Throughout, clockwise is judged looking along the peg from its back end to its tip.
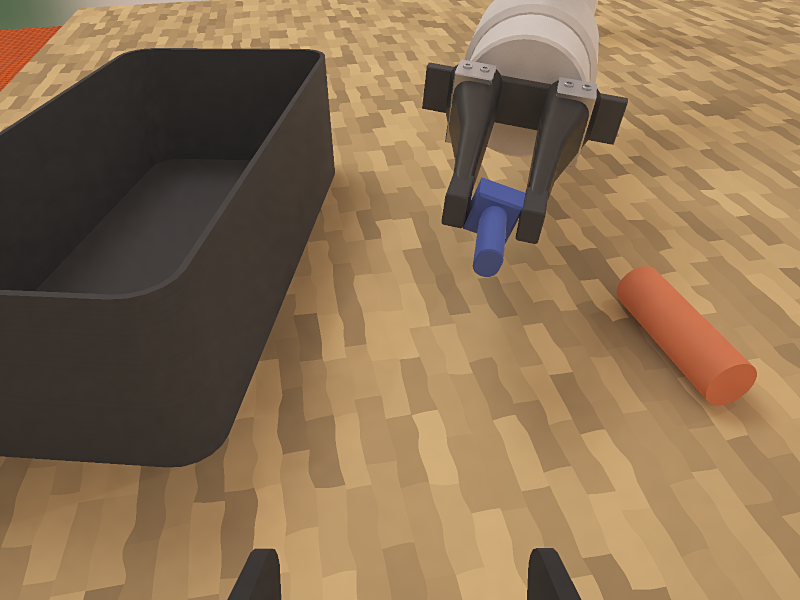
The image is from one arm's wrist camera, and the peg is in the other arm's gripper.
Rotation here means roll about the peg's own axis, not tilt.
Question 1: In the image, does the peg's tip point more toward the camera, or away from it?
Toward
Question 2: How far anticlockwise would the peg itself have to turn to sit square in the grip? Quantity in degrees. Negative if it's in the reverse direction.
-12
